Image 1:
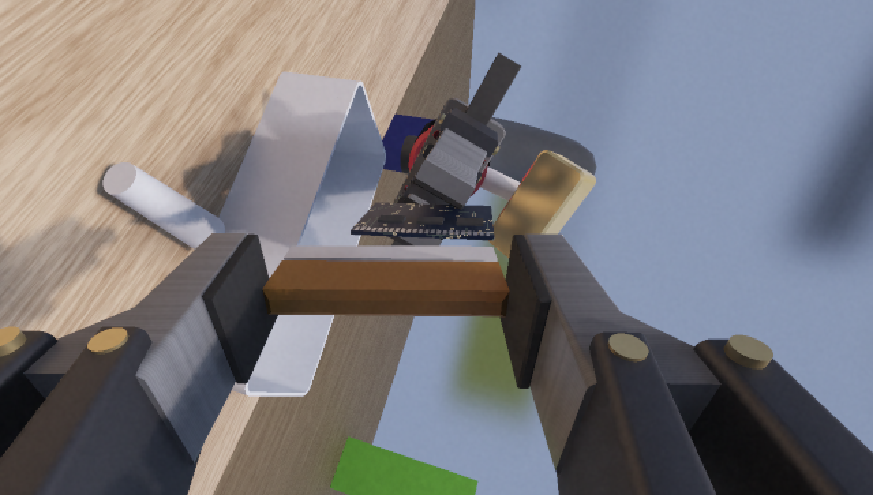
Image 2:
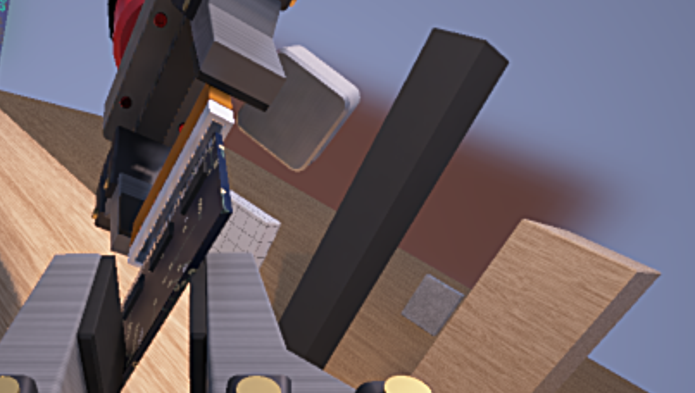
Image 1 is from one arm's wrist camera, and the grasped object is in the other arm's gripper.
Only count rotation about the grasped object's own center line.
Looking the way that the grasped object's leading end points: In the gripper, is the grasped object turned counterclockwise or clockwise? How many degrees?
29° clockwise
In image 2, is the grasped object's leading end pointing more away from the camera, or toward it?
away
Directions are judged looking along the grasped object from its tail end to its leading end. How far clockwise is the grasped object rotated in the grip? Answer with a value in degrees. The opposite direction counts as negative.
29
